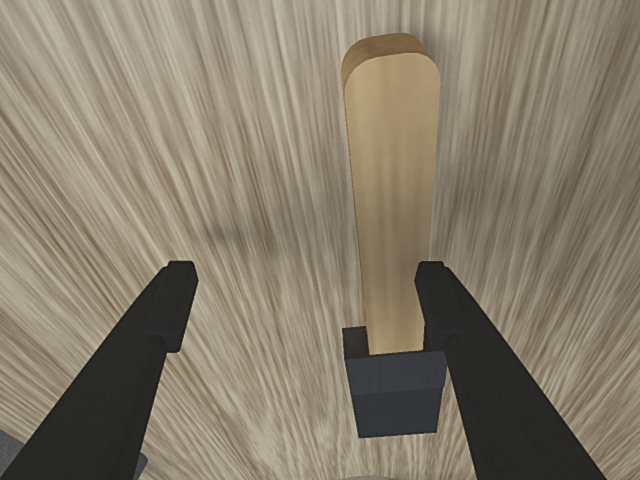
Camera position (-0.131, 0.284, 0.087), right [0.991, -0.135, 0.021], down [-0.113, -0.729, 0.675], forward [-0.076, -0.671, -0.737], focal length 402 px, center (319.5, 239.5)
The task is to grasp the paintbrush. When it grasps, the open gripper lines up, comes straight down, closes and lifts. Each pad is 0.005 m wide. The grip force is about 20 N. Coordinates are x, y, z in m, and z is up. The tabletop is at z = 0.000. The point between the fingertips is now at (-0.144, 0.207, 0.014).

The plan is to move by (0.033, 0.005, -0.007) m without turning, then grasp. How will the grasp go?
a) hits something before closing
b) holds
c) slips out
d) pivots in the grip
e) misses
b

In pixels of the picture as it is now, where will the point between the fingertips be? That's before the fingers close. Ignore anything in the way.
(428, 224)

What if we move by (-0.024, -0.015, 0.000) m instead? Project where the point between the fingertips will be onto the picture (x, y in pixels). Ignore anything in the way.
(235, 315)

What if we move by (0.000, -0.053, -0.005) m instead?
(330, 360)

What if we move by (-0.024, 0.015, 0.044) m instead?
(144, 423)
